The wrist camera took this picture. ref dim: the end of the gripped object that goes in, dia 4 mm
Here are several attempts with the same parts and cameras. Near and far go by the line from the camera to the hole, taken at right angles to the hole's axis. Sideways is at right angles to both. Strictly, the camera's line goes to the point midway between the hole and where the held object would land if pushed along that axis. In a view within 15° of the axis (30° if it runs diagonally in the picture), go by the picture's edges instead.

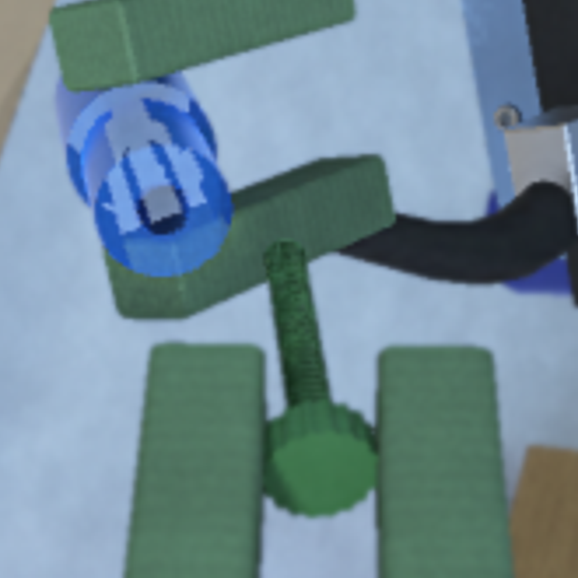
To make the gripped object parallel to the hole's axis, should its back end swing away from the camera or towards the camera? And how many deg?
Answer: 14° towards
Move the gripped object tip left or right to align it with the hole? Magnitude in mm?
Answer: 8.8 mm left

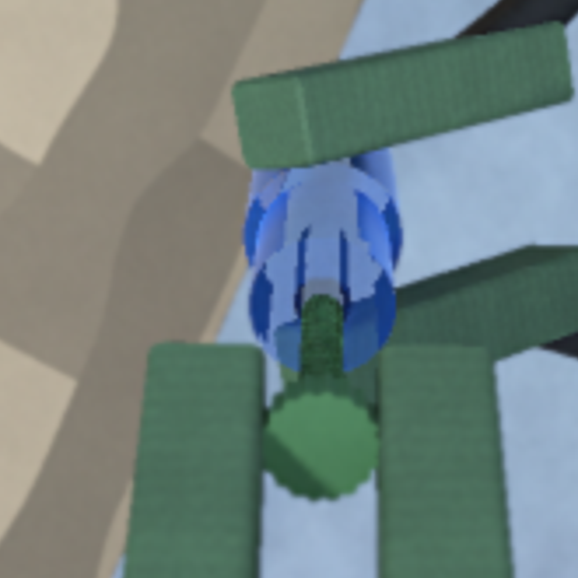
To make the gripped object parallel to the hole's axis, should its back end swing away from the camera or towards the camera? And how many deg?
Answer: 0°
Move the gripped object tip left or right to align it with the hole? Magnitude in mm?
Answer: 0.0 mm
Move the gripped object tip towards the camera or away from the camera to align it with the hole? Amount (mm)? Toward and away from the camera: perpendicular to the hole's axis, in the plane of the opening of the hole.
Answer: 0.0 mm

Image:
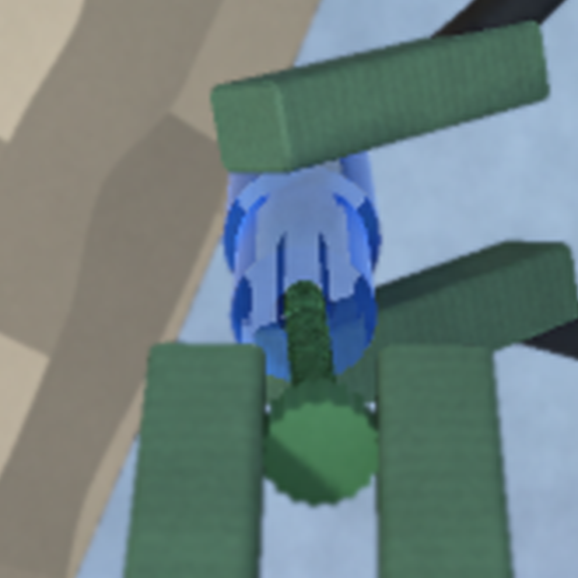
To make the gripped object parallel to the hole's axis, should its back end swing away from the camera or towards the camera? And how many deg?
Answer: 3° towards
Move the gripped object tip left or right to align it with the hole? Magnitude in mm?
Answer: 0.1 mm left
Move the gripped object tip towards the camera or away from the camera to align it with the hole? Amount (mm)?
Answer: 2.5 mm away

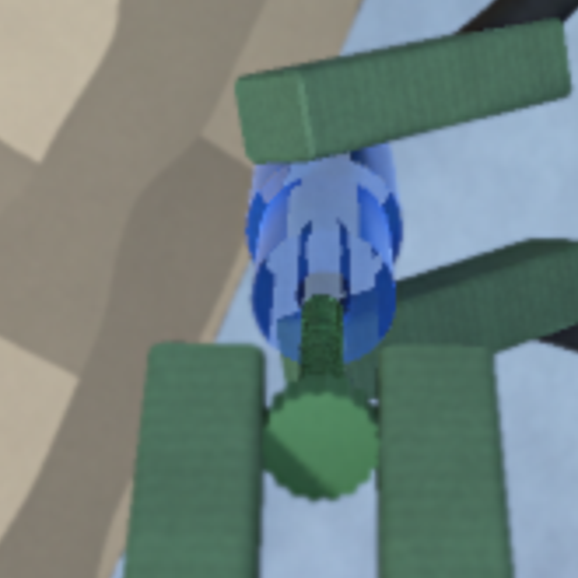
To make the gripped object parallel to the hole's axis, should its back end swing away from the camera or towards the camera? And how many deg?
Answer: 0°
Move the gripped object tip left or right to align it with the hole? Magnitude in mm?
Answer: 0.1 mm right
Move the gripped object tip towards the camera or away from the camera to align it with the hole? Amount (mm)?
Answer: 0.1 mm away

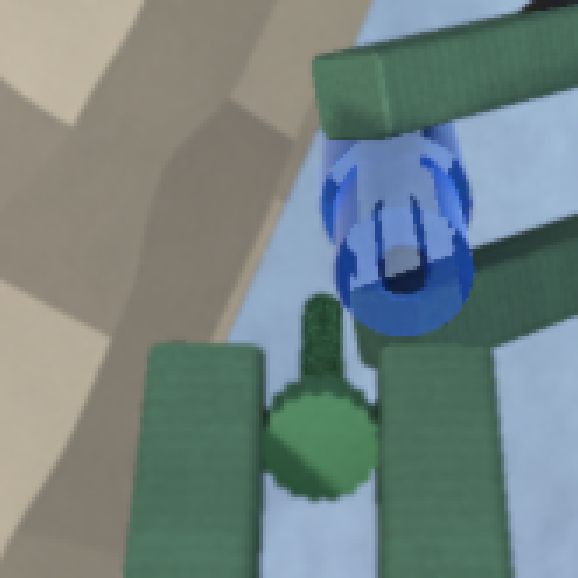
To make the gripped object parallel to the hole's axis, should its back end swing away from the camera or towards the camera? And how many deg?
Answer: 1° away
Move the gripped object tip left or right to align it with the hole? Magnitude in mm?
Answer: 8.2 mm right
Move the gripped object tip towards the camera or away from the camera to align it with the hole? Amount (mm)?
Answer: 0.7 mm away

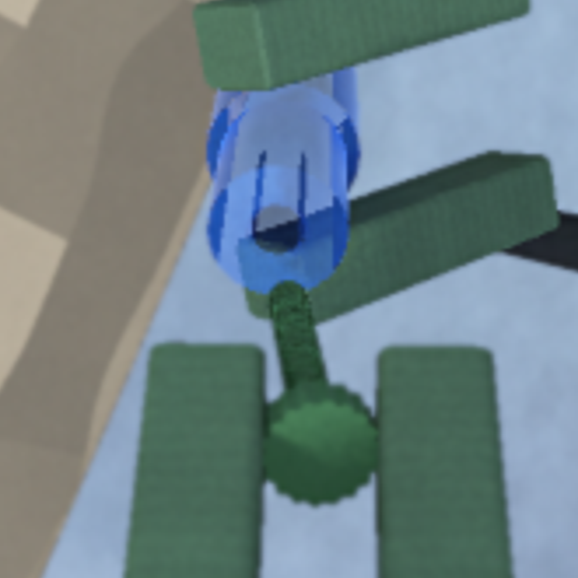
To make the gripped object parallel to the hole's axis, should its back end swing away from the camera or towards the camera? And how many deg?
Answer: 2° away
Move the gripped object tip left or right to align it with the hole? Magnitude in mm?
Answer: 1.3 mm left
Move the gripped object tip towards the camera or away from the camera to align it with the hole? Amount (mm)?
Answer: 1.9 mm towards
